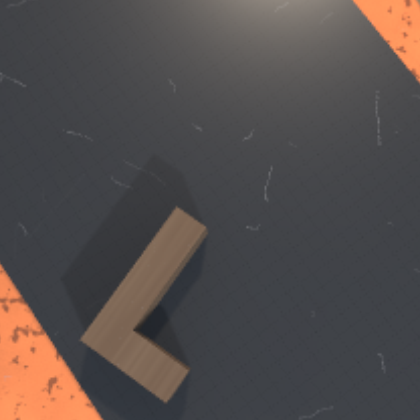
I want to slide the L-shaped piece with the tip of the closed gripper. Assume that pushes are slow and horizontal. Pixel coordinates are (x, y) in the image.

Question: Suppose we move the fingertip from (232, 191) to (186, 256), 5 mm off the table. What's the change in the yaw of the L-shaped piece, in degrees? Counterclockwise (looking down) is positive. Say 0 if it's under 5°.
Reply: 0
